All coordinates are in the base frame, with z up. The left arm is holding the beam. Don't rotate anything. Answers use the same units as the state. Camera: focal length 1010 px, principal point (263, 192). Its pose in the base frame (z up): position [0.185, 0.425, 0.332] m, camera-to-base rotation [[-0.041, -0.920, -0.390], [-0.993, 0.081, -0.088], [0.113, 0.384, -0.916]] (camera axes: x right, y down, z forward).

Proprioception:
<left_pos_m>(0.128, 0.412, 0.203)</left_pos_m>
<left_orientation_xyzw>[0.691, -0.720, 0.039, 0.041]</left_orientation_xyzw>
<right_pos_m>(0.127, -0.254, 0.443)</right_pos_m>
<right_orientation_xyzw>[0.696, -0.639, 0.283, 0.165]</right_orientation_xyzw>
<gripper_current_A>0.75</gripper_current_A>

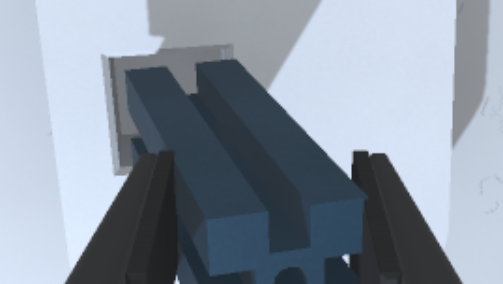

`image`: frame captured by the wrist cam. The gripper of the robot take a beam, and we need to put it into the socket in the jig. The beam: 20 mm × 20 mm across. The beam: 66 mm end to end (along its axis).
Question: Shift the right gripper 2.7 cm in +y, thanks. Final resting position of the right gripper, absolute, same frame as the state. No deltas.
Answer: (0.127, -0.227, 0.443)
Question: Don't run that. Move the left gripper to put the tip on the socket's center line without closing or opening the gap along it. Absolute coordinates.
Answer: (0.127, 0.414, 0.203)
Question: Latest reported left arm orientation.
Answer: [0.691, -0.720, 0.039, 0.041]
